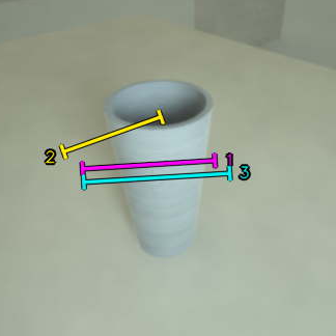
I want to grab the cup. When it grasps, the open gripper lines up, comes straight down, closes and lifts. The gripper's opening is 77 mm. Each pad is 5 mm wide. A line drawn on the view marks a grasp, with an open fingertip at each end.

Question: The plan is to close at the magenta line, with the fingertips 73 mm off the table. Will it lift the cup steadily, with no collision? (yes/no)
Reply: yes
